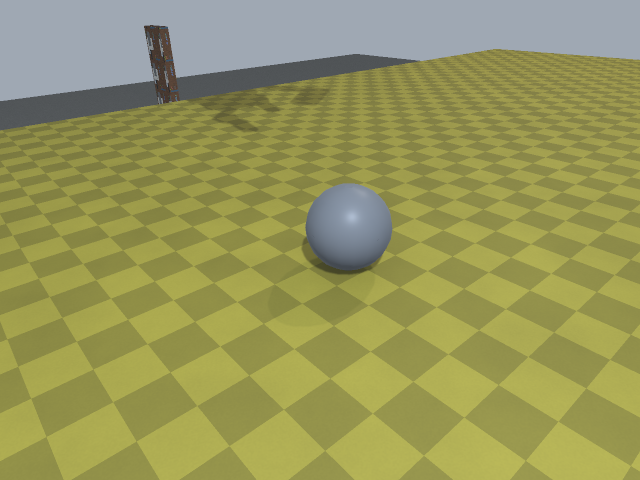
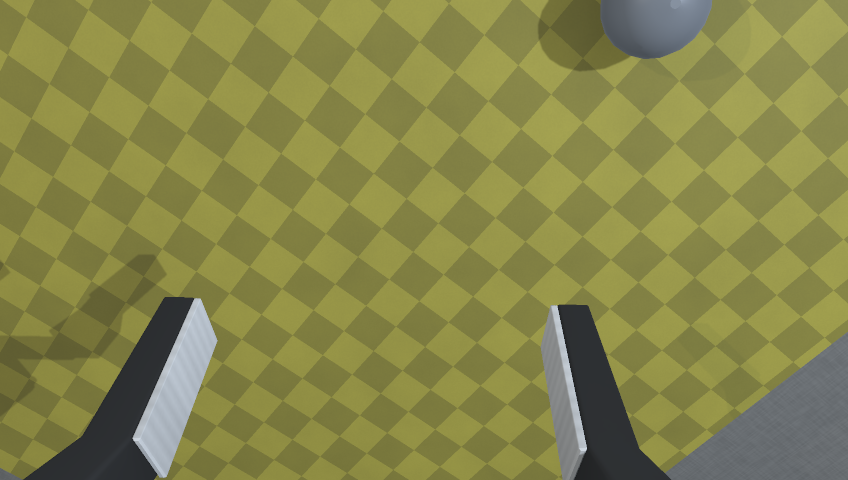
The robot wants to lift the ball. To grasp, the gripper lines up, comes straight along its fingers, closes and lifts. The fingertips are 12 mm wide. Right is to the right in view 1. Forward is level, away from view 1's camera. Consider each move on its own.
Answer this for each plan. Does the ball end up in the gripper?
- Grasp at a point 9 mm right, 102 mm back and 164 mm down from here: No.
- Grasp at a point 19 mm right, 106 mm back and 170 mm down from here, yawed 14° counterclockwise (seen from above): No.
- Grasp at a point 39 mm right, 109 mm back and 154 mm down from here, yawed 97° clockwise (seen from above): Yes.
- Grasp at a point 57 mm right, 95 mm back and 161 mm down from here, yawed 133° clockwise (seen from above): No.
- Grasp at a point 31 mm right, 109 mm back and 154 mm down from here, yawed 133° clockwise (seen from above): Yes.
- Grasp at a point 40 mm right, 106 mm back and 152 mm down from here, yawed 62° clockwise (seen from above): Yes.
